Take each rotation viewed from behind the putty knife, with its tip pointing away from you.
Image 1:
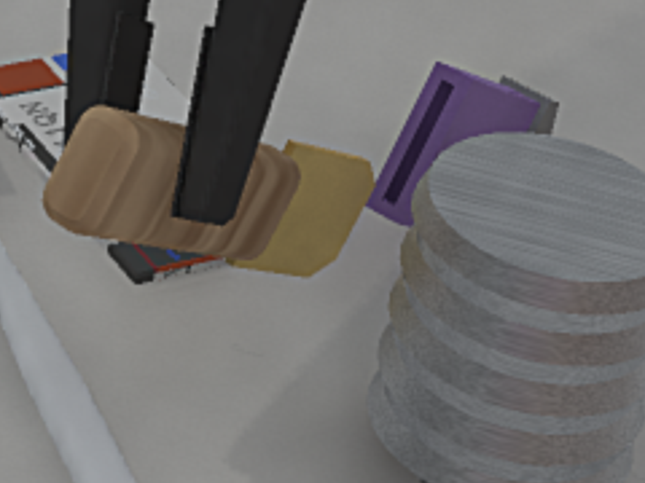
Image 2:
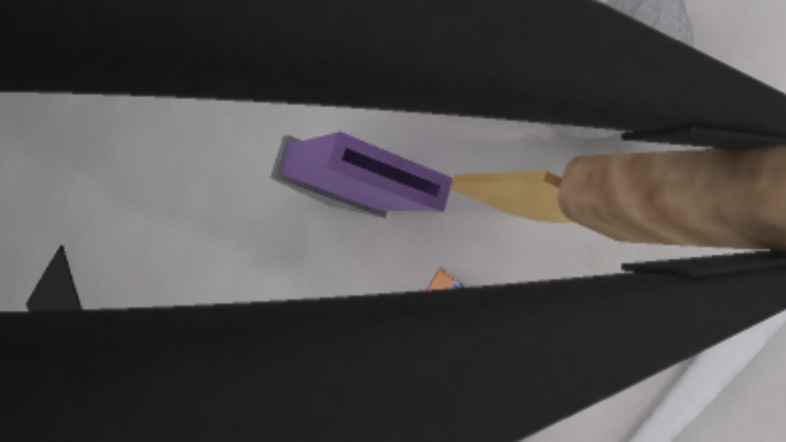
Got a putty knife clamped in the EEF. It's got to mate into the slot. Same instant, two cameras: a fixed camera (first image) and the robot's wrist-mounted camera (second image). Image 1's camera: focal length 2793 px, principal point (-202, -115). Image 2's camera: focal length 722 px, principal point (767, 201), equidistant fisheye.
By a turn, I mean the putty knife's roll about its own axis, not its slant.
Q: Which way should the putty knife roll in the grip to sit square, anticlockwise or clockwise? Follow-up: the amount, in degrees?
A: 20° anticlockwise

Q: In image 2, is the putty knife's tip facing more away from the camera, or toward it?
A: away
